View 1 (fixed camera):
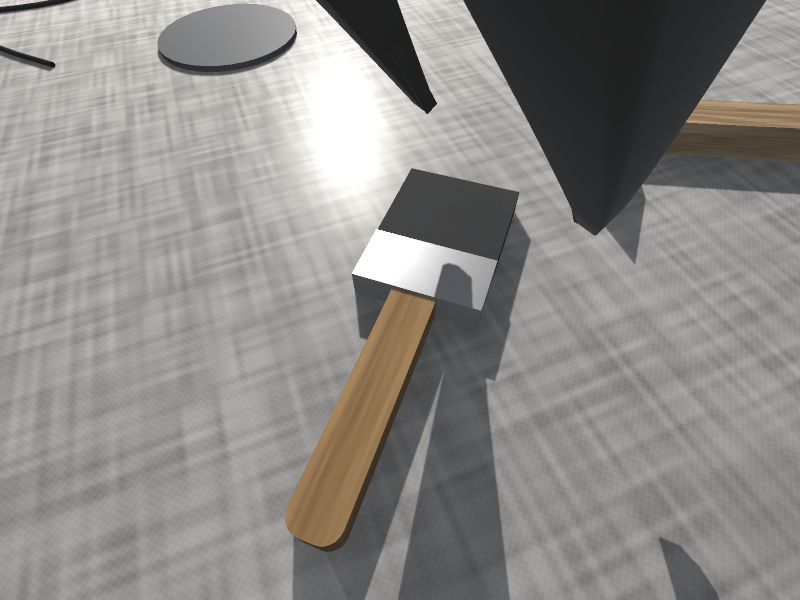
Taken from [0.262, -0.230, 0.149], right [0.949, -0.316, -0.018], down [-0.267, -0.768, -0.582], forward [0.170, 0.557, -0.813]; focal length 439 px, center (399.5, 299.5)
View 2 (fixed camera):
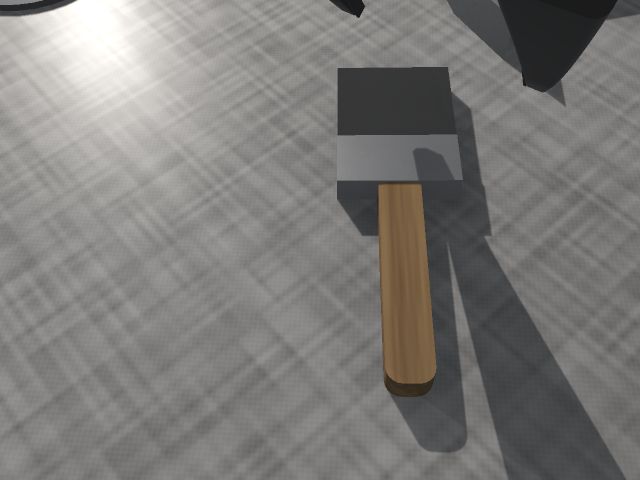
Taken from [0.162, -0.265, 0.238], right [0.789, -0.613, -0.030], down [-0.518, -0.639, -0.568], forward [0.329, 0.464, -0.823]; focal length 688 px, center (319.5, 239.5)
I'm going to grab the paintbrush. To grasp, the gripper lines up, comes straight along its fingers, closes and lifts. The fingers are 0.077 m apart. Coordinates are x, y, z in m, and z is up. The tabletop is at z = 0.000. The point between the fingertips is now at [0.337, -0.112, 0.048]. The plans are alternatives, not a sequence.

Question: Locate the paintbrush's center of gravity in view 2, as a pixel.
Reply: [398, 177]

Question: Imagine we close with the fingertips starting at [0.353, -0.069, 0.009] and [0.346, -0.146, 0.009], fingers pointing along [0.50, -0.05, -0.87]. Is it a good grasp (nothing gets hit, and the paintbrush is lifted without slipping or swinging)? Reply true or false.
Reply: false

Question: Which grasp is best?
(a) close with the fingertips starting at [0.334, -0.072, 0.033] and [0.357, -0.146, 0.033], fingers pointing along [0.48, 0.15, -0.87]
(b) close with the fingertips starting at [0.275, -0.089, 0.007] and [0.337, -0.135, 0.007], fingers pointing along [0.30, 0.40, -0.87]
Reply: (b)

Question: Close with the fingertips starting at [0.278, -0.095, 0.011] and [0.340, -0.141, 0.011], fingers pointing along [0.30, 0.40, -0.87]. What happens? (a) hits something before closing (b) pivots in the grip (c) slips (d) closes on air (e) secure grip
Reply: e

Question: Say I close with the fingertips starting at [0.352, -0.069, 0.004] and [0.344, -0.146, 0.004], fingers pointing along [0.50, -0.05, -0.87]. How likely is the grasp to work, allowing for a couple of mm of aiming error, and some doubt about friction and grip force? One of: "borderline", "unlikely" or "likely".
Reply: unlikely

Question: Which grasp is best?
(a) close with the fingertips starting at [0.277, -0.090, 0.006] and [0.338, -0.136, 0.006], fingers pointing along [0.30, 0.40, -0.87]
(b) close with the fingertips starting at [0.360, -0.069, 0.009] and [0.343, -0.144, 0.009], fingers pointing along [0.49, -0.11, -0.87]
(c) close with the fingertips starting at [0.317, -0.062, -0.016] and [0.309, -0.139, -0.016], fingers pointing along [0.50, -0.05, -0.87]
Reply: (a)

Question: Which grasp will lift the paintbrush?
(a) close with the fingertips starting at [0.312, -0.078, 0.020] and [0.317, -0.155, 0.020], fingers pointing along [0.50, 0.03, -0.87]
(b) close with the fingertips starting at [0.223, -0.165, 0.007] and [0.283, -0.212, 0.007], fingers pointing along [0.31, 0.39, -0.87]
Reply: (b)

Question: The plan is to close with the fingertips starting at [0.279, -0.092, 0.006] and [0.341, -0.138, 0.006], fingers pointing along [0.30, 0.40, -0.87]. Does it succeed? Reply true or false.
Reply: true
